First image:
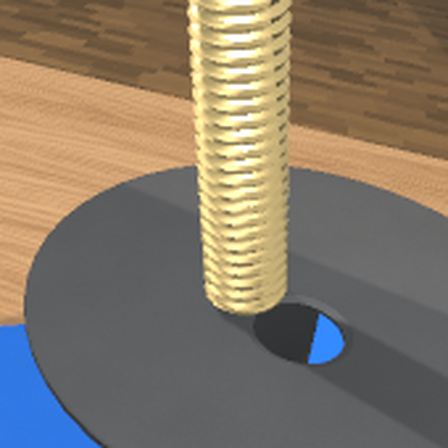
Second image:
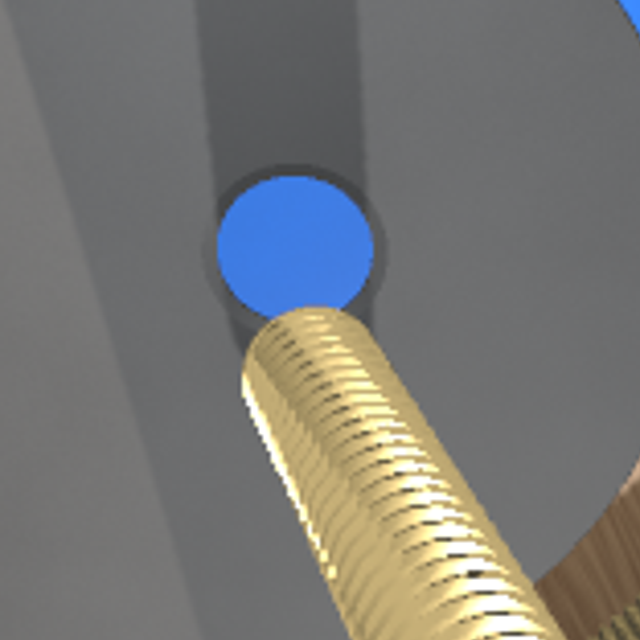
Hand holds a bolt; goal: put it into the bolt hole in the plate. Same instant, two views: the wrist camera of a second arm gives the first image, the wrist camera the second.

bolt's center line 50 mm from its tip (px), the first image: (241, 109)

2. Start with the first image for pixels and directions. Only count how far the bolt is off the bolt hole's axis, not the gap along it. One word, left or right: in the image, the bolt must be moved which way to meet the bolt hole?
right

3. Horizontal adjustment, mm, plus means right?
14.1 mm
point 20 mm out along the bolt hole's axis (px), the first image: (315, 258)
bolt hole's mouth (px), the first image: (299, 328)
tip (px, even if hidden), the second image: (310, 367)
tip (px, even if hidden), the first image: (245, 286)

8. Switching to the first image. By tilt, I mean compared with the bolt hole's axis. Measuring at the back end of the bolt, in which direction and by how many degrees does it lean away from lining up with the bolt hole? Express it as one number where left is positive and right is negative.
+8°

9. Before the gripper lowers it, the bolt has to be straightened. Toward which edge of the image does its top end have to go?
Right
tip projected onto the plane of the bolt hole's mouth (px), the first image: (243, 300)
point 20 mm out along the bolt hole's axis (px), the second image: (297, 304)
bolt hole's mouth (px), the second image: (295, 254)

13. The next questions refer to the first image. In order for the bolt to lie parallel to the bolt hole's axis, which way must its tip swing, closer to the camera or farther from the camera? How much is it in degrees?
closer, 9 degrees

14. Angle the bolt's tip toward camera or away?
toward
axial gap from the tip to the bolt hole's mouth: 3.9 mm
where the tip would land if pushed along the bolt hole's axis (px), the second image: (309, 357)
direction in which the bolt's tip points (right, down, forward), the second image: [-0.33, -0.47, 0.82]
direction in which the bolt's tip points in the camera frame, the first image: [0.04, 0.82, 0.56]
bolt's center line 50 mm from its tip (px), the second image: (407, 551)

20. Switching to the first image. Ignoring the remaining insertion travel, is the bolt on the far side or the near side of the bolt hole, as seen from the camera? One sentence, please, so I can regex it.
It is on the far side.

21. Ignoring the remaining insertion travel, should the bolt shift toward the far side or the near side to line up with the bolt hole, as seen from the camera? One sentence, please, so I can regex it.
It should shift toward the near side.
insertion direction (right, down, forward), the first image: [-0.13, 0.88, 0.46]
